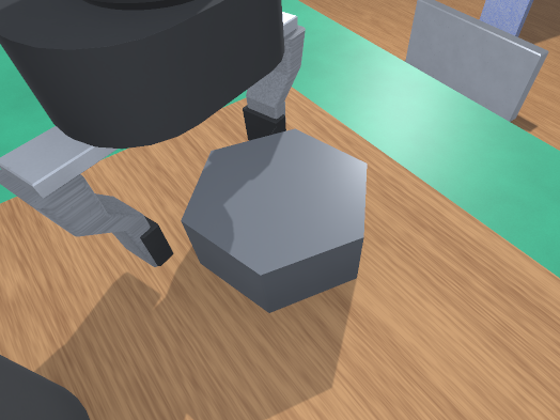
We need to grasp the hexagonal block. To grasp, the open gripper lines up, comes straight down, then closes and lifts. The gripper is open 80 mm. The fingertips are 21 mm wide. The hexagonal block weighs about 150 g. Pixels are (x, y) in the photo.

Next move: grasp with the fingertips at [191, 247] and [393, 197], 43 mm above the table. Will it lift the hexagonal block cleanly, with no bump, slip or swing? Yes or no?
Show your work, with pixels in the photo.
Way in: clear.
Between the pads: nothing. They close 10 mm short of it.
Answer: No
